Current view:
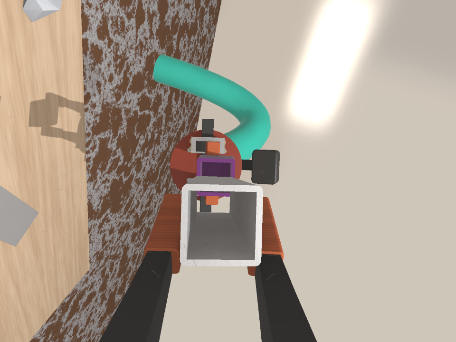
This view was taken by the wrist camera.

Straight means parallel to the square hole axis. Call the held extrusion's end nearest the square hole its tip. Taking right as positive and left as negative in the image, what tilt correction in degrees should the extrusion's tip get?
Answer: 3°
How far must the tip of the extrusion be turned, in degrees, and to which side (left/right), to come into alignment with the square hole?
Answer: 3 degrees, right
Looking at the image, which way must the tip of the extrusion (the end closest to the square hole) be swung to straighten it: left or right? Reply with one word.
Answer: right
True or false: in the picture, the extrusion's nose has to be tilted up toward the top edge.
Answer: True
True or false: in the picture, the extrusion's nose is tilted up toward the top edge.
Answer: False
